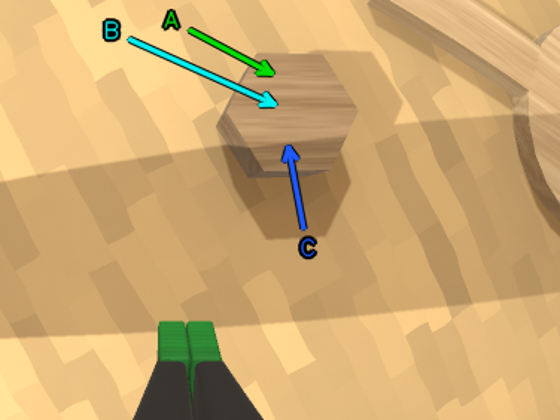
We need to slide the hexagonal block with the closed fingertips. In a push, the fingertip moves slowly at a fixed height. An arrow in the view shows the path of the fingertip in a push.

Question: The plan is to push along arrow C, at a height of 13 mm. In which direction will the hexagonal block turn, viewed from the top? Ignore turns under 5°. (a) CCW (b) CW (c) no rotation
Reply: c
